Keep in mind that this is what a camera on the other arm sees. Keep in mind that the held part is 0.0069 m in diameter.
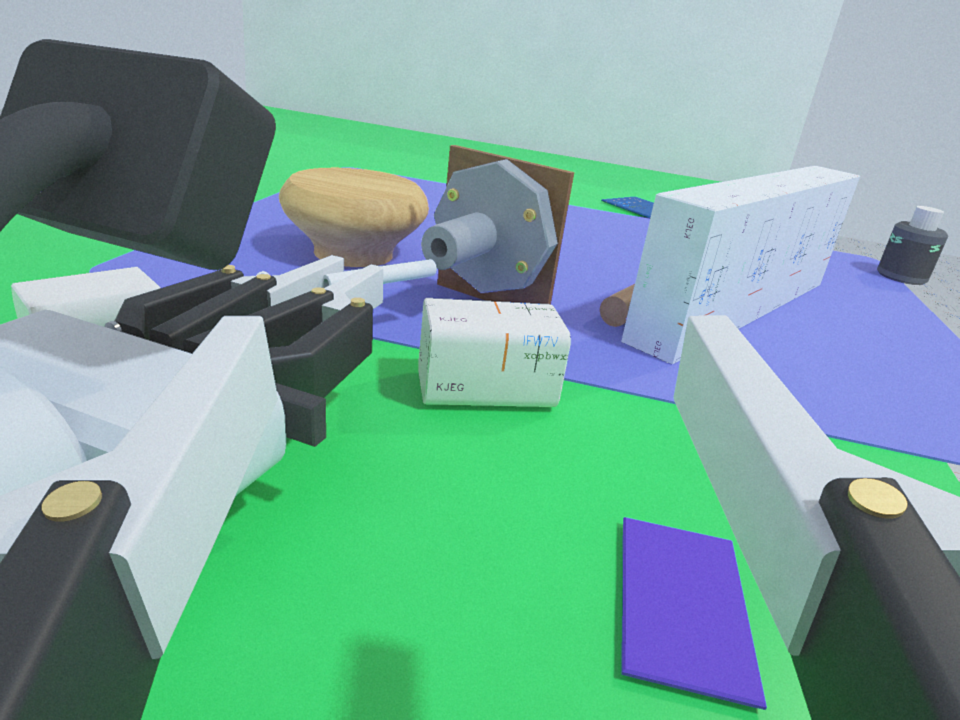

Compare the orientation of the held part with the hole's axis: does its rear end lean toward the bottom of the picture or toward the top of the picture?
Up

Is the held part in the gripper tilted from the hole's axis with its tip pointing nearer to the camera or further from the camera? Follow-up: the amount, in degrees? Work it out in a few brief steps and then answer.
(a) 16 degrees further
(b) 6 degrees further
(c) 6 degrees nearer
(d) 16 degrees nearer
If it were straight, the held part would be seen about 38° from end-on
It's seen about 54° from end-on
Its rear end leans 54 - 38 = 16° further from the camera, so its tip points nearer to the camera
Final answer: d

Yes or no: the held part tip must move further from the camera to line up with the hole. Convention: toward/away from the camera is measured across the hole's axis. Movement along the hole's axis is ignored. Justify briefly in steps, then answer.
Tip at [431, 267], hole at [438, 247]
Gap along the axis ≈ 4.0 mm
Pushed straight in, it lands at [436, 265]
Its miss has a component of 8.5 px further from the camera
Scale that way ≈ 1.89 px/mm
Offset = 8.5 / 1.89 = 4.5 mm
Final answer: No
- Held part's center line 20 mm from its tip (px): [391, 273]
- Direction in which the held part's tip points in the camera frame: [0.75, -0.21, 0.62]
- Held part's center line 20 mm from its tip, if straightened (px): [402, 279]
